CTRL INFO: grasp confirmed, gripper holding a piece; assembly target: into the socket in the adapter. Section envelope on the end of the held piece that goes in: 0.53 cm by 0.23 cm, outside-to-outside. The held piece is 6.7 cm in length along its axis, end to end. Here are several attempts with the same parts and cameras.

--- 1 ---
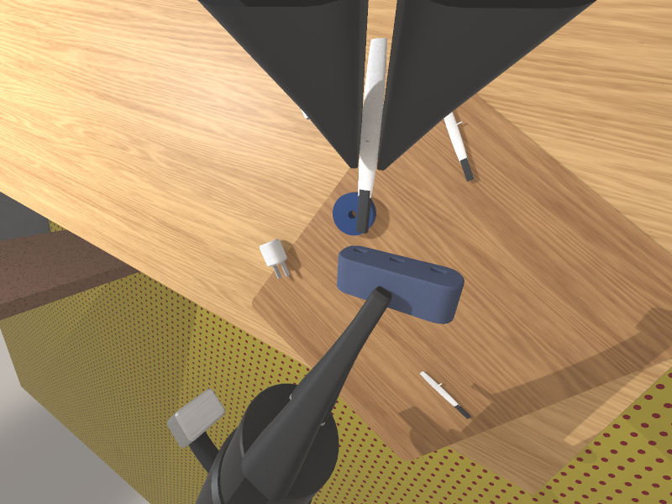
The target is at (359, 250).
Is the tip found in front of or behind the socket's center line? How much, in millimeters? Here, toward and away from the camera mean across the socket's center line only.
0.0 mm

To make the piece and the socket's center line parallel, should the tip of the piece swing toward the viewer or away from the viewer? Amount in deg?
0°

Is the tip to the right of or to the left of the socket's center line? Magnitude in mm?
0.0 mm
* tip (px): (361, 231)
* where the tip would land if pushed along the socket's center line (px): (359, 250)
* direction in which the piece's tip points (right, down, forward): [-0.04, 0.90, 0.43]

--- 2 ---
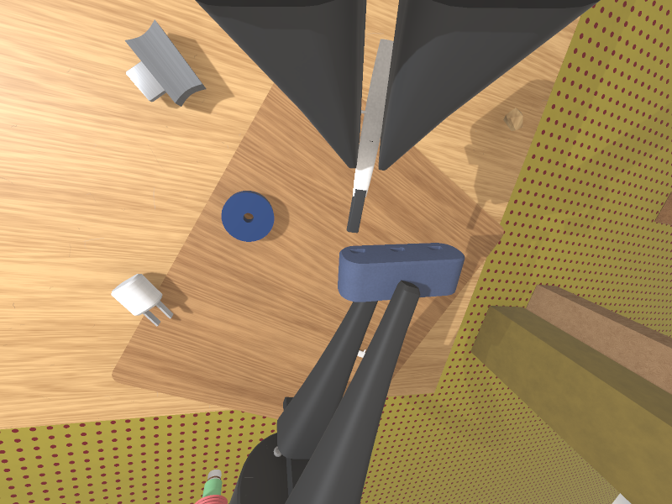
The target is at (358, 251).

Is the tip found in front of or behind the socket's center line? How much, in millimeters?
behind, 10.8 mm

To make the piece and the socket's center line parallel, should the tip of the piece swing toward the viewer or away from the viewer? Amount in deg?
away, 2°

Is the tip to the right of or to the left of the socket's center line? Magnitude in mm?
left, 2.9 mm
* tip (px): (352, 231)
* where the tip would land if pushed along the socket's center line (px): (352, 240)
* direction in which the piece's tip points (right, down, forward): [-0.15, 0.90, 0.41]

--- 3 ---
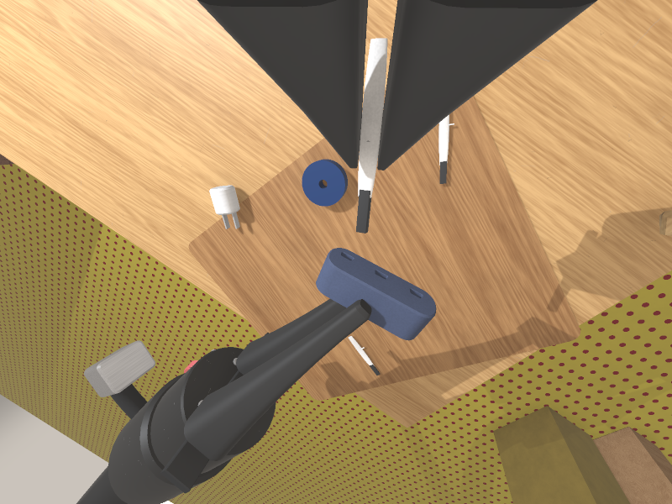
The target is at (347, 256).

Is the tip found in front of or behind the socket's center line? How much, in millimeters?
behind, 4.6 mm

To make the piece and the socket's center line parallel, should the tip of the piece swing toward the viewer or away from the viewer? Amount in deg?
away, 6°

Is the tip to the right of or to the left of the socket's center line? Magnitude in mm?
right, 0.9 mm
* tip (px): (361, 231)
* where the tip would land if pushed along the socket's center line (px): (351, 252)
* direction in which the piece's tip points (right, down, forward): [-0.04, 0.90, 0.43]

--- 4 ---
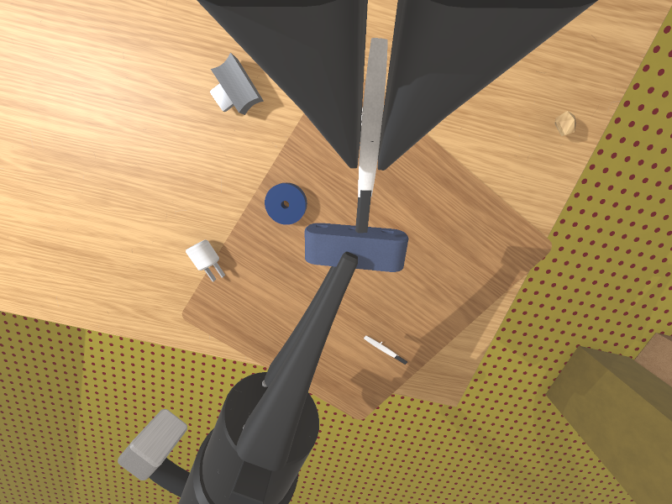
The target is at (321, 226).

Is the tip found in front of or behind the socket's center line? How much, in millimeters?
in front, 20.3 mm

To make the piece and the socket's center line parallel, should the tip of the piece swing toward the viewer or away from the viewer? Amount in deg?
0°

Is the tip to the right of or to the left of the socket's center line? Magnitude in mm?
right, 19.0 mm
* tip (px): (361, 231)
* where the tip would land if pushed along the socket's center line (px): (360, 244)
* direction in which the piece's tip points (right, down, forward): [-0.04, 0.90, 0.43]
